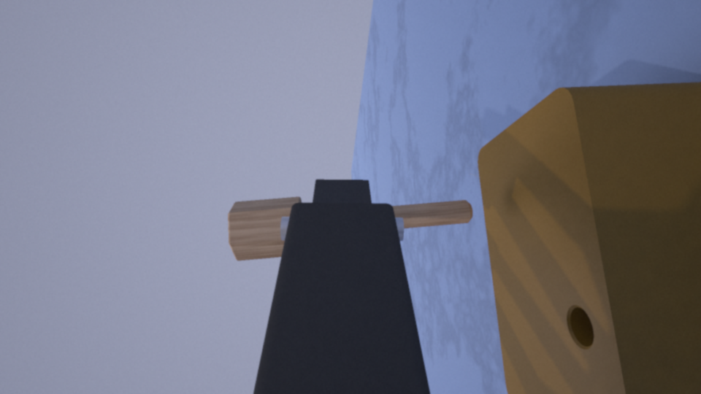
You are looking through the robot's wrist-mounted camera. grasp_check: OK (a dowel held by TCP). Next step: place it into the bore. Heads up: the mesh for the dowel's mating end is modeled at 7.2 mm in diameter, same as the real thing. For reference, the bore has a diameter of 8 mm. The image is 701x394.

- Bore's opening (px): (579, 326)
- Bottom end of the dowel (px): (470, 211)
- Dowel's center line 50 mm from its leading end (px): (307, 224)
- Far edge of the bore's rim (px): (568, 324)
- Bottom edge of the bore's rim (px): (582, 346)
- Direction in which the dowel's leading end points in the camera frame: [1.00, -0.08, 0.04]
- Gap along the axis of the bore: 9 mm
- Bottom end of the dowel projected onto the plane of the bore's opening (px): (497, 209)
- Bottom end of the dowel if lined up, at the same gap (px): (540, 329)
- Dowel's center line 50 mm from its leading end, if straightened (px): (307, 220)
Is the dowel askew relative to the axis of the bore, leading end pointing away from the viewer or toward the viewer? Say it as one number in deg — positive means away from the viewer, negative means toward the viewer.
-1
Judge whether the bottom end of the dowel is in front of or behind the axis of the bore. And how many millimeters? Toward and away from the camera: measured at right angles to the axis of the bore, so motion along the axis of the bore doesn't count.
Behind, 32 mm
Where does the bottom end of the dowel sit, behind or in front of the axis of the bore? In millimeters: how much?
Behind, 32 mm
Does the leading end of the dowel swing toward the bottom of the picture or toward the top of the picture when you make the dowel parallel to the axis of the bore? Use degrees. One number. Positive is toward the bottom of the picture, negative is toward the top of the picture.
1
